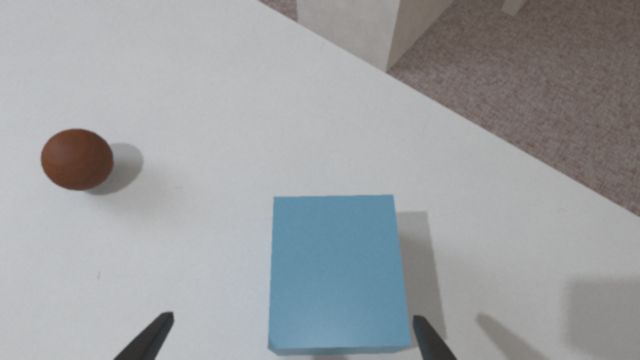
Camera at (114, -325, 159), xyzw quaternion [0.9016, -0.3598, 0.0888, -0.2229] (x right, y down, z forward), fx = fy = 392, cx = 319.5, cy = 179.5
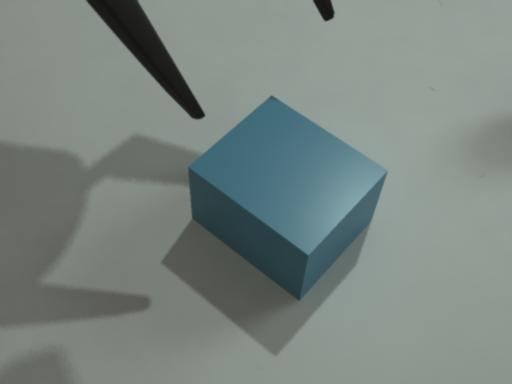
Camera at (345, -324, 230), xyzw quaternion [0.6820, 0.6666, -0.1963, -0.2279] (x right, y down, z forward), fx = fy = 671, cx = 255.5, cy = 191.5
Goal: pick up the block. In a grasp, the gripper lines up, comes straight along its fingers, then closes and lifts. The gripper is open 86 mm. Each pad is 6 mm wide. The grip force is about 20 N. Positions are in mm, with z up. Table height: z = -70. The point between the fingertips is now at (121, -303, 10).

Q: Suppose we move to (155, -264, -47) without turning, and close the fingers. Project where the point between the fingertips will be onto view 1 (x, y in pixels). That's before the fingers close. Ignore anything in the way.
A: (298, 237)

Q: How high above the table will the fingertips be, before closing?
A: 23 mm

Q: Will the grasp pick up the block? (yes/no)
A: no

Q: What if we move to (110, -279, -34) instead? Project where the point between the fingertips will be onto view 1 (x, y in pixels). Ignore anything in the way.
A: (246, 311)

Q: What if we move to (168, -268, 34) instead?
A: (320, 149)

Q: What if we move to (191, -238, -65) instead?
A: (314, 181)
